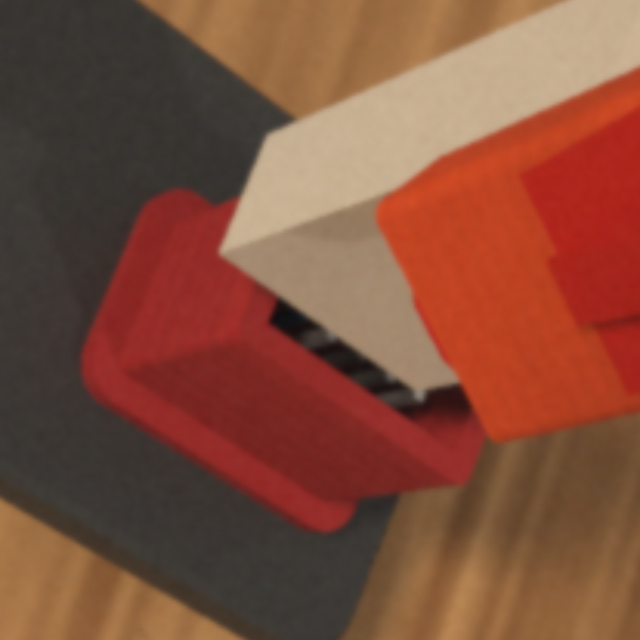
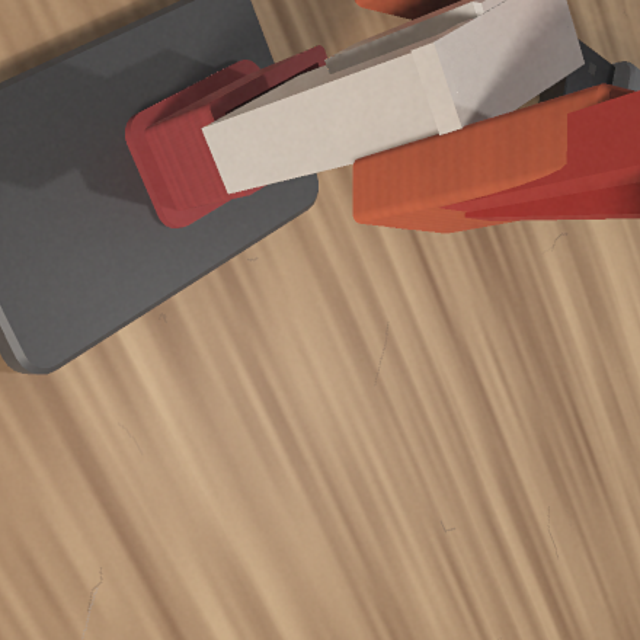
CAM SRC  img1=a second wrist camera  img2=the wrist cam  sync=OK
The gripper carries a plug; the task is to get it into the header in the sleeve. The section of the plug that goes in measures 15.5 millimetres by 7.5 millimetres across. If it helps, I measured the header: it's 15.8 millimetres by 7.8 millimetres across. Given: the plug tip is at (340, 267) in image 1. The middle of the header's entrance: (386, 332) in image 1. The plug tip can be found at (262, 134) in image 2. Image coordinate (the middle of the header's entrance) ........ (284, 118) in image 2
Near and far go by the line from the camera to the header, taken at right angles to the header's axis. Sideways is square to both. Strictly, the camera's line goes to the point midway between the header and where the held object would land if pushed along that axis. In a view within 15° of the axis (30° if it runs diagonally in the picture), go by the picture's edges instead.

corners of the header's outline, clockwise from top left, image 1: (314, 205), (498, 340), (455, 451), (267, 323)
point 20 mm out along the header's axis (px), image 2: (436, 68)
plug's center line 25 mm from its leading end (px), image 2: (469, 68)
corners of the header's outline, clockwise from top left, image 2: (224, 112), (317, 62), (340, 124), (250, 177)
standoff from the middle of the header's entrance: 2.5 mm
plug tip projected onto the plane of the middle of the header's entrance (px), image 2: (247, 139)
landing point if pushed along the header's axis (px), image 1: (311, 276)
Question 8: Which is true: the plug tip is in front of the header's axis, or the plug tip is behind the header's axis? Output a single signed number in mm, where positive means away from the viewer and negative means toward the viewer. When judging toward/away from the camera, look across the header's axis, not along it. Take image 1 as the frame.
-4.6
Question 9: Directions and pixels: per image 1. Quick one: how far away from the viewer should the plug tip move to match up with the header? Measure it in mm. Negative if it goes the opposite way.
4.6
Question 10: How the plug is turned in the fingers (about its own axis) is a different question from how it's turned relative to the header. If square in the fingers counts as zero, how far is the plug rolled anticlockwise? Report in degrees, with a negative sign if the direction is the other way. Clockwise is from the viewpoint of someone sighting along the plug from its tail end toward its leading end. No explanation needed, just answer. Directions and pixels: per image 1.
31
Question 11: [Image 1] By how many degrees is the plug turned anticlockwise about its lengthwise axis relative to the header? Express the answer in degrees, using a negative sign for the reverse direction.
0
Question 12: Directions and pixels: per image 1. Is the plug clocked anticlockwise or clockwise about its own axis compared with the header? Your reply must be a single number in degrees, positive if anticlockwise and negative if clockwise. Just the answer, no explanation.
0
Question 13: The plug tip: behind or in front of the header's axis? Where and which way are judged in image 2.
in front
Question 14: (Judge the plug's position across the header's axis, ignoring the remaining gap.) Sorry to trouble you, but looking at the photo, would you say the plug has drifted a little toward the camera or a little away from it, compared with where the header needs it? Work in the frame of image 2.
toward
